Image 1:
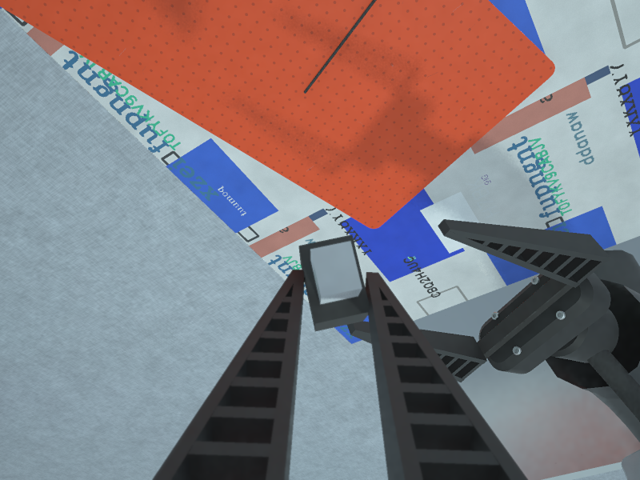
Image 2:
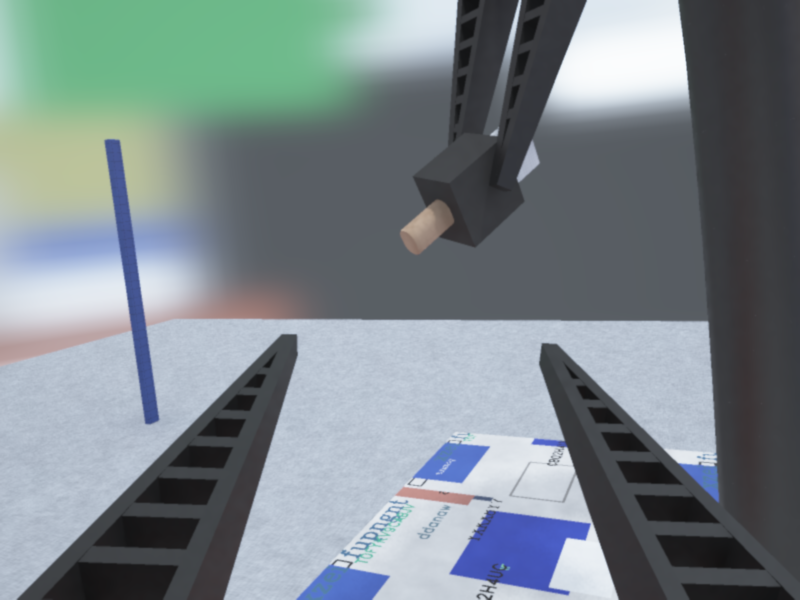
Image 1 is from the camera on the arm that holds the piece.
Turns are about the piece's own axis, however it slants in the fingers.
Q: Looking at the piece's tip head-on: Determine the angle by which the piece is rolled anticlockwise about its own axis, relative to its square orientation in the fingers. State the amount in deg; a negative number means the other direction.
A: -14
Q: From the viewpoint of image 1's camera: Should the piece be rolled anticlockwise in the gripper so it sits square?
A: no
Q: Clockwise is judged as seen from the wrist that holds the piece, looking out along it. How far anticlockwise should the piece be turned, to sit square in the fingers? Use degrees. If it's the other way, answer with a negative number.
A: -14
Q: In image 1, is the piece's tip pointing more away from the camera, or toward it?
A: away
